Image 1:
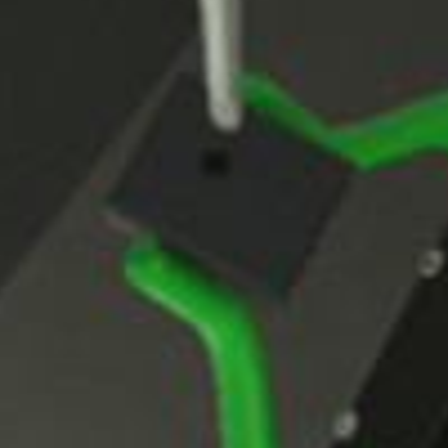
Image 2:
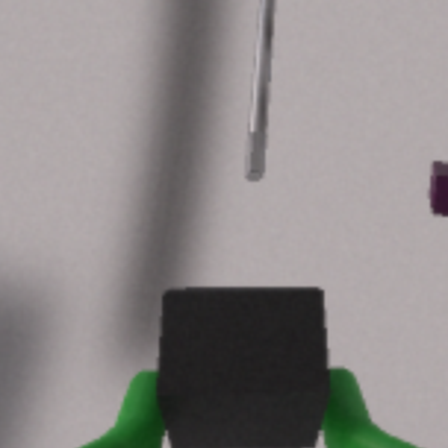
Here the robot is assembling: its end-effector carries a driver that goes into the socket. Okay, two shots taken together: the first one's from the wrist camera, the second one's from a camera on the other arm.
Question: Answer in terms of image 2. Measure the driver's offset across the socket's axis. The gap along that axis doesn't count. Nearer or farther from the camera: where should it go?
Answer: farther
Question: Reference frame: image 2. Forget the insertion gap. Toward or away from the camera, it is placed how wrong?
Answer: Too much toward the camera
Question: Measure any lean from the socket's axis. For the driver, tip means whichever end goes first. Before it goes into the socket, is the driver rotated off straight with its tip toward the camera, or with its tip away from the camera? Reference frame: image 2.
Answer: It's rotated with its tip toward the camera.
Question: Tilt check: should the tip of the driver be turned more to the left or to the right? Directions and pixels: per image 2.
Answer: right
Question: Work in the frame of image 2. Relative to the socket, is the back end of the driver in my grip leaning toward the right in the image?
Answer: Yes
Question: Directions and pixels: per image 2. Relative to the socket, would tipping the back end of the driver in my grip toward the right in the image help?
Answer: No
